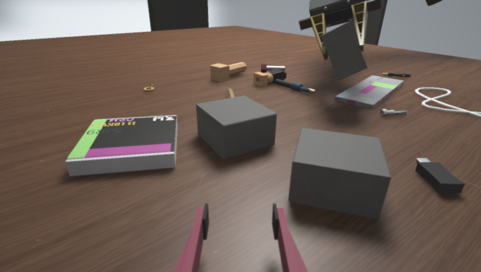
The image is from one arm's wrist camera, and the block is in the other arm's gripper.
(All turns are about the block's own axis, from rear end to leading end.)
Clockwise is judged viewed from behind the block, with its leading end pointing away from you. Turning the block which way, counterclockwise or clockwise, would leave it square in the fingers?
Counterclockwise
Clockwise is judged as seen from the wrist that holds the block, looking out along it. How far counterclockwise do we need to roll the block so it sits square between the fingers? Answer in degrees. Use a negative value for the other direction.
13
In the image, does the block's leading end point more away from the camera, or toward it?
Toward
